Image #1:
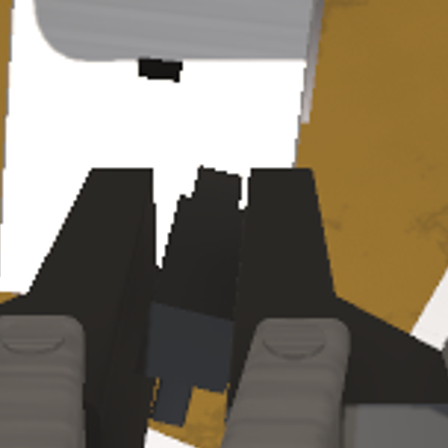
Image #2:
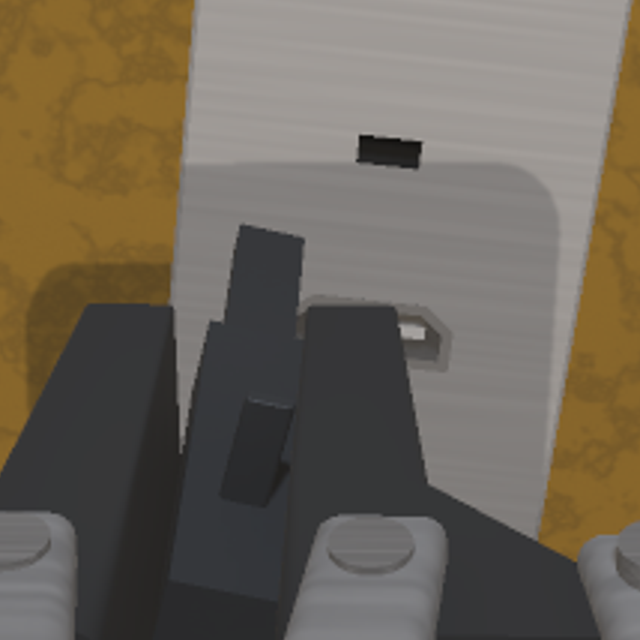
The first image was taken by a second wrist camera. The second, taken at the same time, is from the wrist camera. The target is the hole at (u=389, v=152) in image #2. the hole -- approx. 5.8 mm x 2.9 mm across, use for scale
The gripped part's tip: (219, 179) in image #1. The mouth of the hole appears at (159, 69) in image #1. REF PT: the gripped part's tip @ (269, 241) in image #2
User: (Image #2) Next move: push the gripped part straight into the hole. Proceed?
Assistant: Not yet. Tilt the gripped part's tail end 6° closer to the camera, pivoting on its tip. Turn it 7° counterclockwise, as seen from its tail end. Shift the gripped part 10 mm right and 3 mm farther from the camera. Then guide it straight in.

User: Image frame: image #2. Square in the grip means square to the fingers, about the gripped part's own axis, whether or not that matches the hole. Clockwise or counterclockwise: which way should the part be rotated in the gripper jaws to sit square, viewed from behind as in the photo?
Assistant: Counterclockwise

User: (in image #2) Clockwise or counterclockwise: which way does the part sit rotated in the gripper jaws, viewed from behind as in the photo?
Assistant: Clockwise

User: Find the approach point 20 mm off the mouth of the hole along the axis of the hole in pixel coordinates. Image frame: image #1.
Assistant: (140, 135)

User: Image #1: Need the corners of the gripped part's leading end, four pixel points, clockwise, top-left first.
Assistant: (198, 164), (244, 175), (239, 194), (194, 183)

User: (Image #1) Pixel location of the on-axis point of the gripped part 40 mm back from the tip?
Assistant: (189, 341)

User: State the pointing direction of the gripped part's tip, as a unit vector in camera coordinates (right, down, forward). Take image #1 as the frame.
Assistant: [0.03, -0.20, 0.98]

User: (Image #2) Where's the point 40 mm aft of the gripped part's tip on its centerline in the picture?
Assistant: (223, 616)

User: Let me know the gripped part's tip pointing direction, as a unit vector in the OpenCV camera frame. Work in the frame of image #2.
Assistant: [0.04, -0.48, 0.87]

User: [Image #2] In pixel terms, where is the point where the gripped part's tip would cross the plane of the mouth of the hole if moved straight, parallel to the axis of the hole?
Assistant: (287, 114)

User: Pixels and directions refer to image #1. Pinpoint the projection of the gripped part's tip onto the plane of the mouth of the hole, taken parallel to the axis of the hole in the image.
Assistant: (231, 96)
